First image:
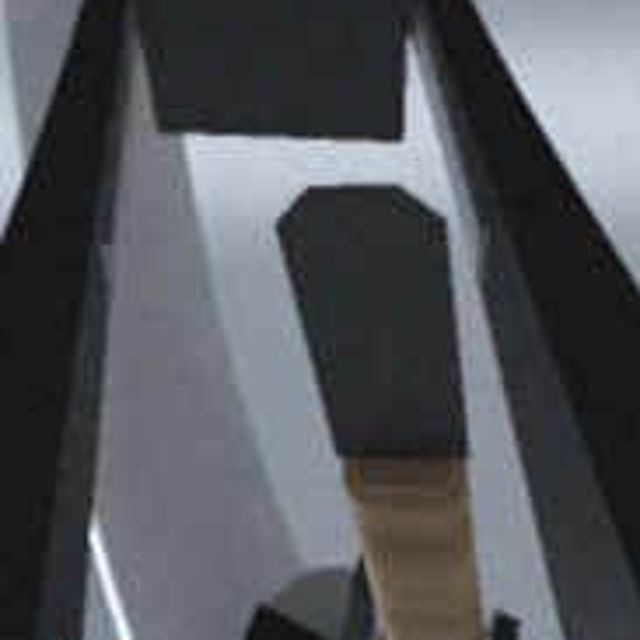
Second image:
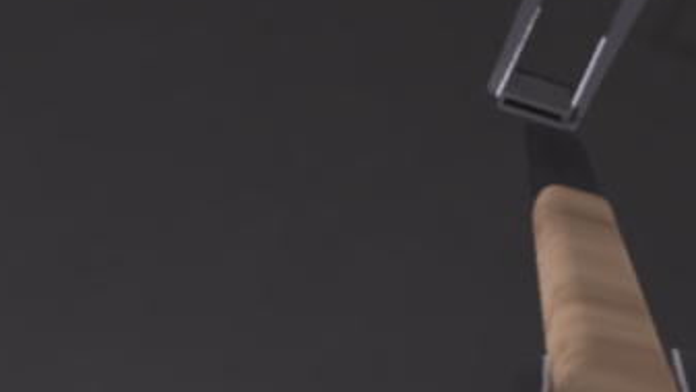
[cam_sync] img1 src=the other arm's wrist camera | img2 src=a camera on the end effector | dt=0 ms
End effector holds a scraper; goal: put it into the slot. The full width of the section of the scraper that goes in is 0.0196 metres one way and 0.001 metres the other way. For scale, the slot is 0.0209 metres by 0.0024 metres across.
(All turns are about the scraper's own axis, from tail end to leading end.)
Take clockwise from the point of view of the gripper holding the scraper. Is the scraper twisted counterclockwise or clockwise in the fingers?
Clockwise

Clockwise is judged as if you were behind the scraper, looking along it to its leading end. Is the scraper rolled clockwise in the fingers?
Yes

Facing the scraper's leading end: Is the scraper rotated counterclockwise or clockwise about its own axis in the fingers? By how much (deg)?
Counterclockwise, 21 degrees

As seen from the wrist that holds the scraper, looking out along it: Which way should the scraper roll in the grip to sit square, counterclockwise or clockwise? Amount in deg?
Counterclockwise, 21 degrees
